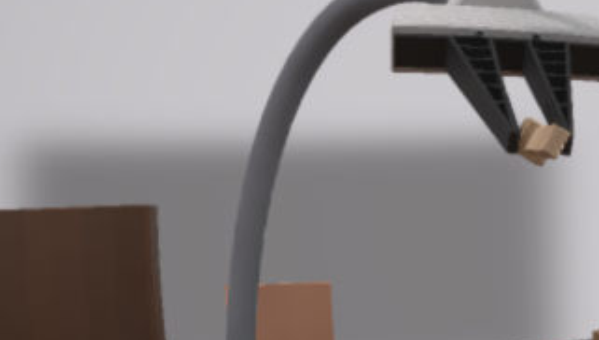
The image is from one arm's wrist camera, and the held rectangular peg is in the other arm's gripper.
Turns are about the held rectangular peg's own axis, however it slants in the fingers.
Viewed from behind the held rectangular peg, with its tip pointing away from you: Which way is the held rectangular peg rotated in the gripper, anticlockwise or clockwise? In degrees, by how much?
28.8° anticlockwise

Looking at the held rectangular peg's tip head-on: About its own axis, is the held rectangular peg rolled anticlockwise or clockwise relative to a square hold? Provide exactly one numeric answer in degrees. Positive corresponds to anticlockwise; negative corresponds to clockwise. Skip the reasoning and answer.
-28.8

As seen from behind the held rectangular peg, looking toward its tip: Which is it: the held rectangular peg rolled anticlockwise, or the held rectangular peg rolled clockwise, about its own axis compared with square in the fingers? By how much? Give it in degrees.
28.8° anticlockwise

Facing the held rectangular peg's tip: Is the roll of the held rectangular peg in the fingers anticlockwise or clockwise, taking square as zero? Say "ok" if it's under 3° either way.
Clockwise
